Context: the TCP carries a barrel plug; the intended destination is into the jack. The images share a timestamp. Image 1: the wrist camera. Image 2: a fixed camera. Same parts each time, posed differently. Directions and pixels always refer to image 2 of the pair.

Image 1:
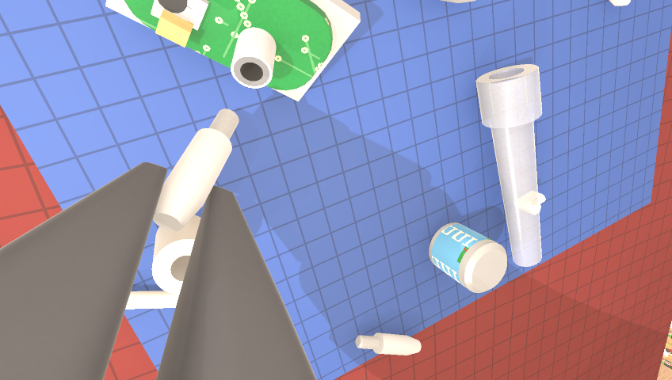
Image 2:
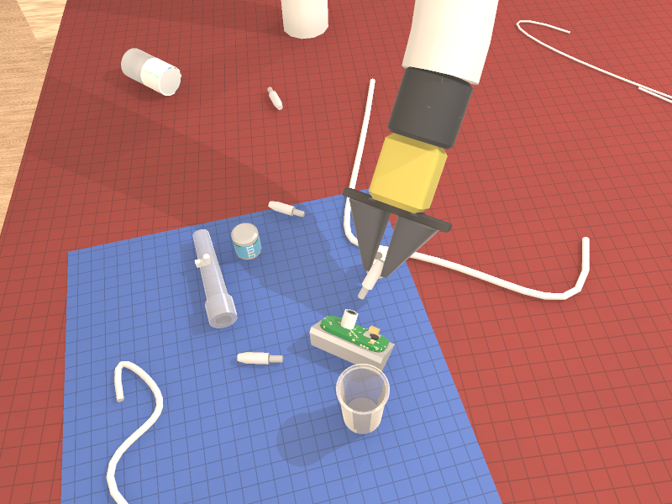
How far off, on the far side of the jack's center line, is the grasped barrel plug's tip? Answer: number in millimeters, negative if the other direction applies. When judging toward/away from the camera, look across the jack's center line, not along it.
6.8

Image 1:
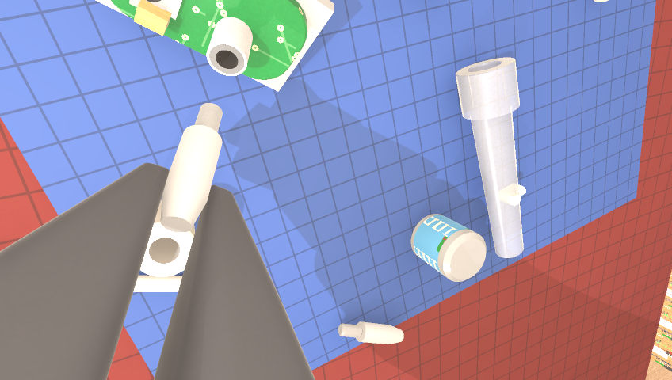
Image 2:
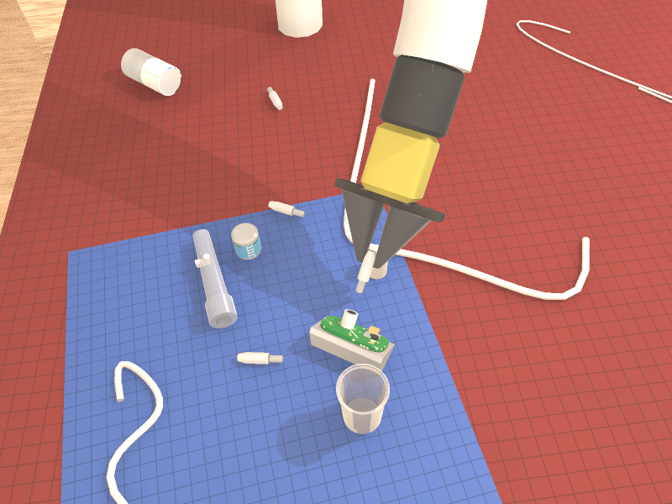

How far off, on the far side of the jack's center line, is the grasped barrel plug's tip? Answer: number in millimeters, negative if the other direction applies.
3.7

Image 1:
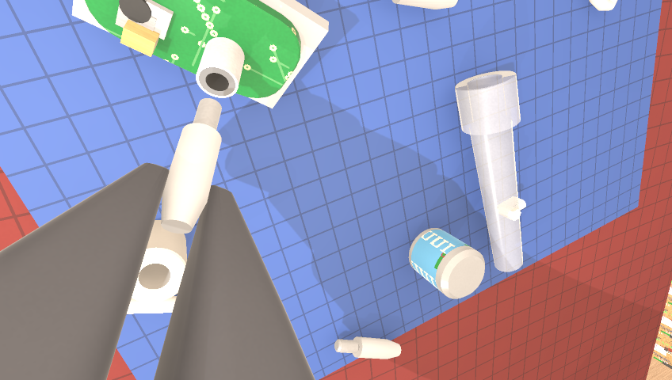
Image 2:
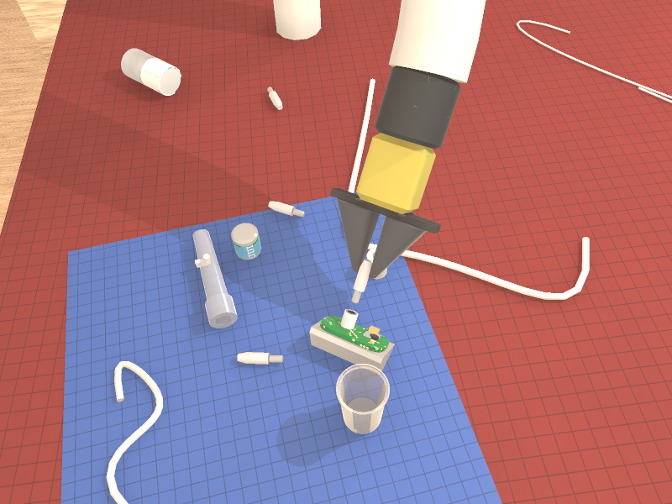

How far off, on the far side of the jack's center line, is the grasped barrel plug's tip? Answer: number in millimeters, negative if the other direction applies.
0.0

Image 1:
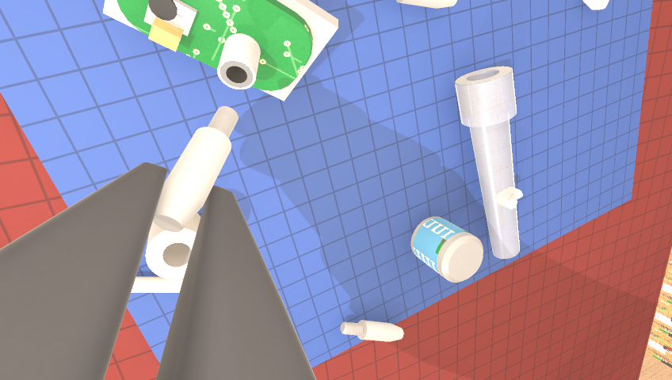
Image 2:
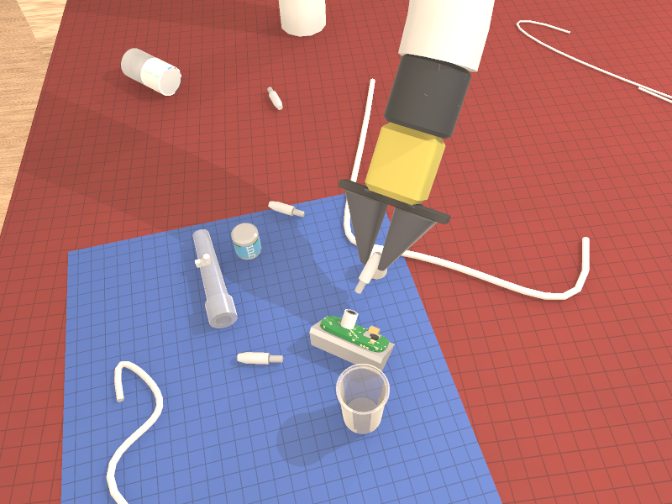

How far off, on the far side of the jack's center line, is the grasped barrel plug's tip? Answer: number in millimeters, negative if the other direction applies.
-2.1

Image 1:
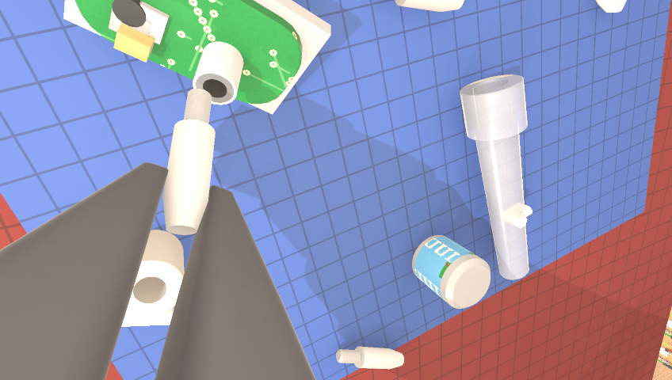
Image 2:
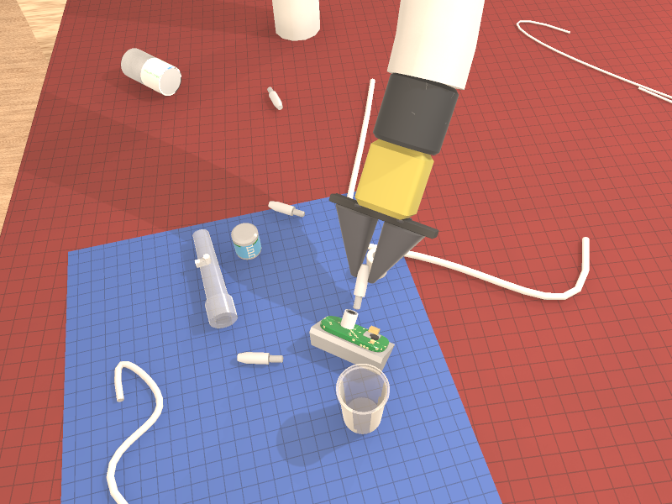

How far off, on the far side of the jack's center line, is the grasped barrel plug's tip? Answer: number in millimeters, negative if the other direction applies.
-1.2

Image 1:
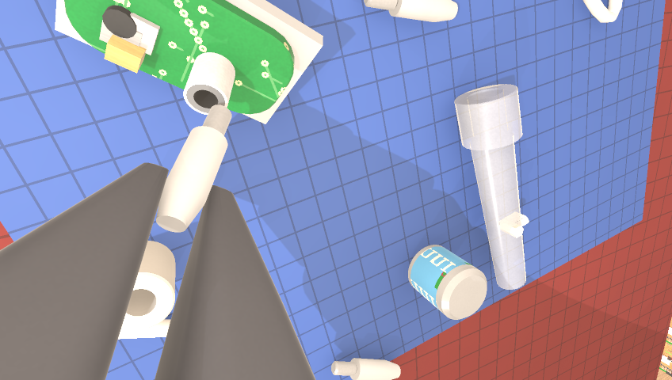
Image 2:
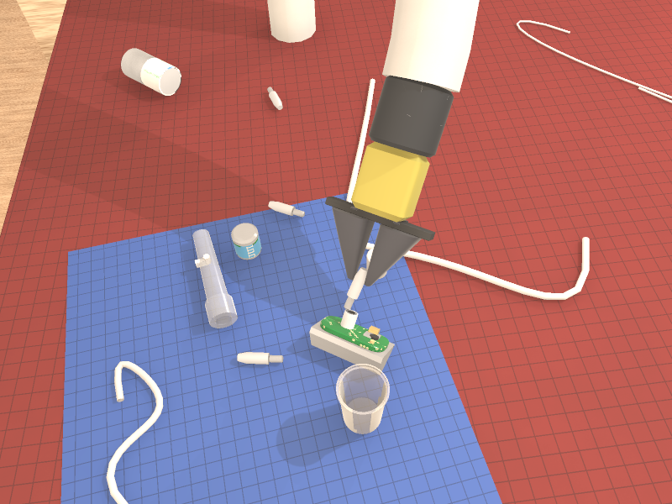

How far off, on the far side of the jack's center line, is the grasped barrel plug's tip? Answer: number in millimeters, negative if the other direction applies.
1.3
